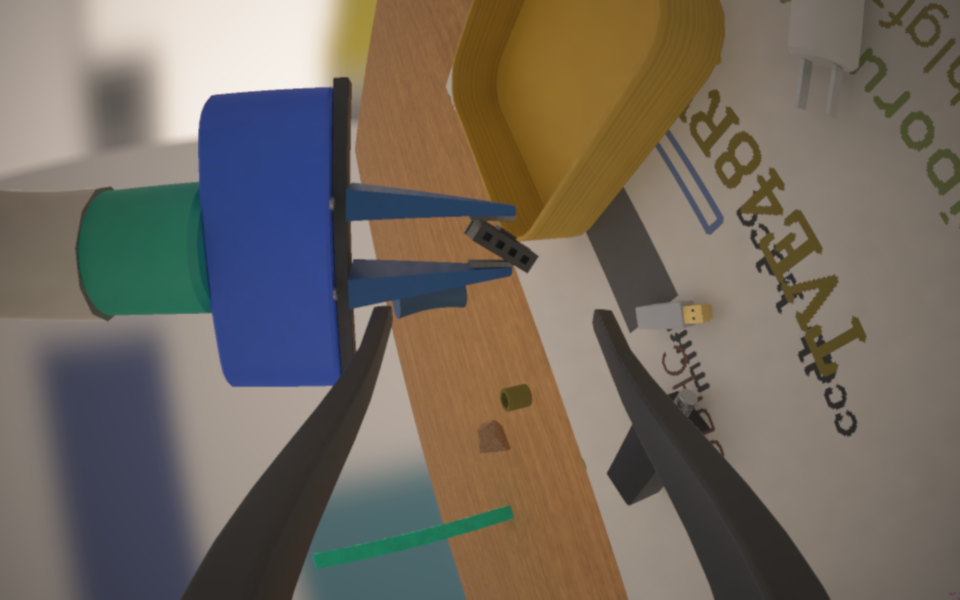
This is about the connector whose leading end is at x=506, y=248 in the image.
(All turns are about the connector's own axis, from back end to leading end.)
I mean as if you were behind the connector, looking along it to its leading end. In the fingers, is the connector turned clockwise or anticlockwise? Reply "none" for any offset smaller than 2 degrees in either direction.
Anticlockwise
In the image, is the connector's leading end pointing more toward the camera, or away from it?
Toward
